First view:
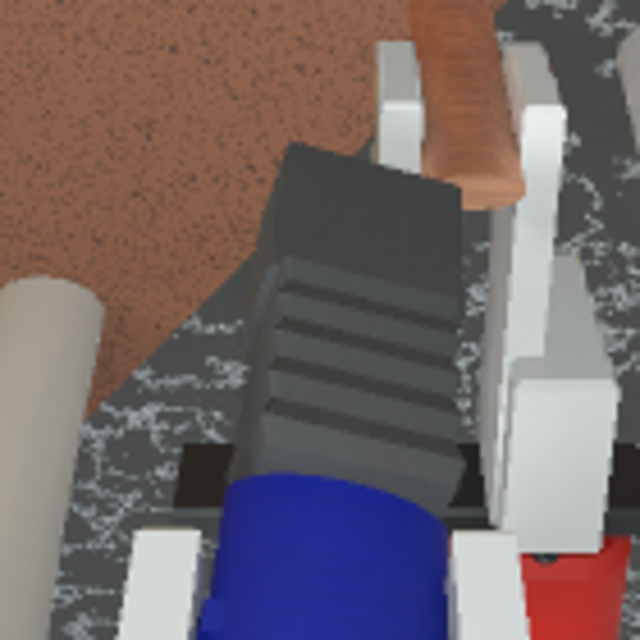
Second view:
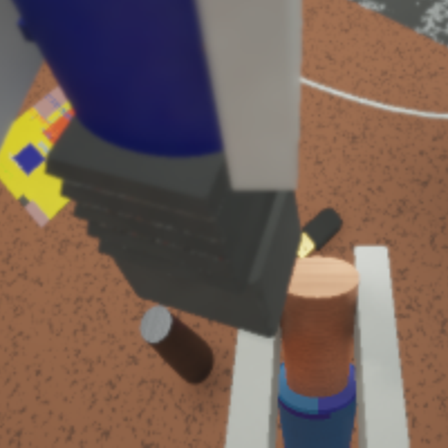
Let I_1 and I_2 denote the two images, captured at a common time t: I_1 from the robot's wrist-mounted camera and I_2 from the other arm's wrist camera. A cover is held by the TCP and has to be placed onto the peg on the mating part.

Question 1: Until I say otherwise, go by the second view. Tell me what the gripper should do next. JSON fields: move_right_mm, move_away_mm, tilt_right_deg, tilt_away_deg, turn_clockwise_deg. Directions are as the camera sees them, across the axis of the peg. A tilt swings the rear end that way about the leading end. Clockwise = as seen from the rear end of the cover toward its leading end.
{"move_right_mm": 15.8, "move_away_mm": -4.0, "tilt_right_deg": 3, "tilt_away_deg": -1, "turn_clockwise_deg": -15}
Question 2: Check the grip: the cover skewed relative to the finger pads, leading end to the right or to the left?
Right
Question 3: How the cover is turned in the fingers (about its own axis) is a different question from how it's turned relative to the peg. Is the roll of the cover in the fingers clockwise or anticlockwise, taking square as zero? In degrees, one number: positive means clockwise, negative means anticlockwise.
+15
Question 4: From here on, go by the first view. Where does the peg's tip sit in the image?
(474, 192)
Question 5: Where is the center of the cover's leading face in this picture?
(360, 204)
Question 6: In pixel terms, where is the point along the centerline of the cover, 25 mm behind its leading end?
(348, 355)
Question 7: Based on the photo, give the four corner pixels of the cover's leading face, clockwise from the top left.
(289, 138), (464, 185), (426, 266), (259, 223)
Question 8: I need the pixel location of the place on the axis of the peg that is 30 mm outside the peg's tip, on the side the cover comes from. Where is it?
(499, 373)
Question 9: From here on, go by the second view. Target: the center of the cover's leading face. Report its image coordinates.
(221, 263)
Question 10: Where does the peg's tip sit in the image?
(317, 276)
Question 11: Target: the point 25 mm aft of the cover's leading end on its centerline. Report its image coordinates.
(193, 190)
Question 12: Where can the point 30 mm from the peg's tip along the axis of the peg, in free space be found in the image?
(317, 188)
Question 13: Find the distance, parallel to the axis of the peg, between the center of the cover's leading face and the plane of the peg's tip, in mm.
3.3 mm
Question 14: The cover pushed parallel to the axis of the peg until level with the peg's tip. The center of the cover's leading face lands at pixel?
(223, 271)
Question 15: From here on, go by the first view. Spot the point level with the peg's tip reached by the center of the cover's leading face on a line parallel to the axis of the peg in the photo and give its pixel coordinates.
(359, 187)
